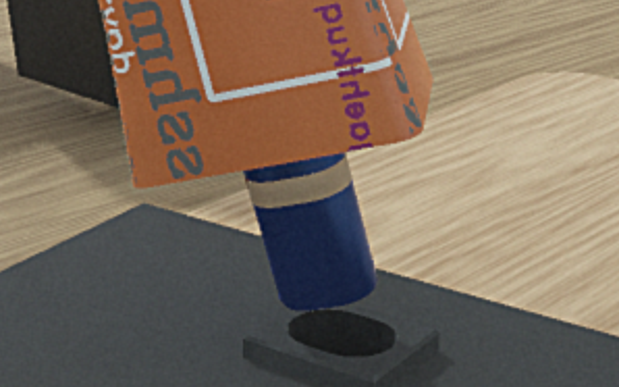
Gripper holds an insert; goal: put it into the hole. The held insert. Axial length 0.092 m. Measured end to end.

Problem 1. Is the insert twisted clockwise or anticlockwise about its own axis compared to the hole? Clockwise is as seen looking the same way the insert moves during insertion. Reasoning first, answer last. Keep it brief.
Across its tip, its midline runs from (284, 298) to (375, 285)
Matched to the hole, that would run from (292, 288) to (368, 295)
So it's rolled about 25° anticlockwise
Answer: Anticlockwise

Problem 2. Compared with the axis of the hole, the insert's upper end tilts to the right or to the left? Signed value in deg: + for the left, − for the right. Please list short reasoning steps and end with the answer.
Tip at (329, 291)
30 mm back along its center line: (259, 34)
If it were straight, that would be at (331, 25)
The difference has a component of 71.9 px to the left
At about 9.81 px/mm, that's 71.9 / 9.81 = 7.3 mm
Its upper end leans asin(7.3 / 30) = 14° that way, so its tip points to the right
Answer: 14

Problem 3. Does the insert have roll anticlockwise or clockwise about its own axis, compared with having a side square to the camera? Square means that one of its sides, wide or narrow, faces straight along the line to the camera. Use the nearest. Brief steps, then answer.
Across its tip, its midline runs from (284, 298) to (375, 285)
Square to the camera, that would run from (284, 304) to (375, 279)
So it's rolled about 15° clockwise
Answer: Clockwise

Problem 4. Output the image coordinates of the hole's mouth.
(341, 332)

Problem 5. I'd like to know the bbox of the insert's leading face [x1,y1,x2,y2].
[283, 273, 376, 311]

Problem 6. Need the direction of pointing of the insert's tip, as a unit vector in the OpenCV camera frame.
[0.27, 0.90, 0.34]

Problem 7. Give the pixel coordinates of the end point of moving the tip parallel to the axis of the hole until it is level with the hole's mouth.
(329, 329)
